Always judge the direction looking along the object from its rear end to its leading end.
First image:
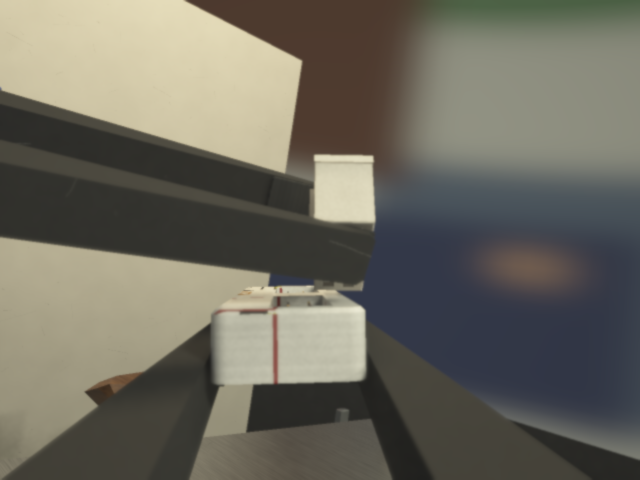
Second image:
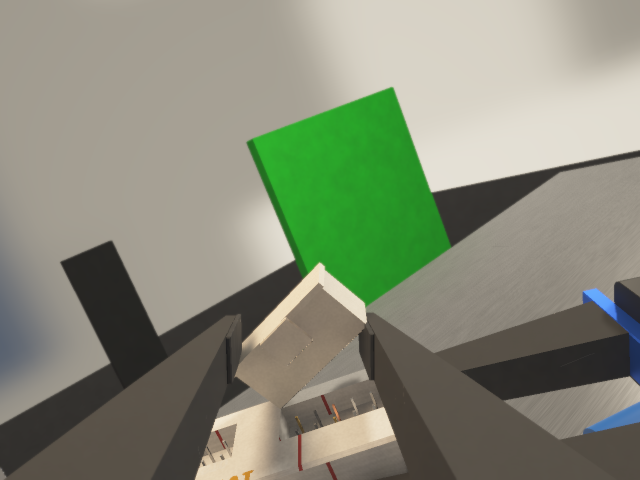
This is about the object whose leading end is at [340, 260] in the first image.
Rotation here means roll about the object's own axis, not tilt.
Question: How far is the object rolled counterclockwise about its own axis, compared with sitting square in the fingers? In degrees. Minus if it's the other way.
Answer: -5
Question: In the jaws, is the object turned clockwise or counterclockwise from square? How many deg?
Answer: 5° clockwise
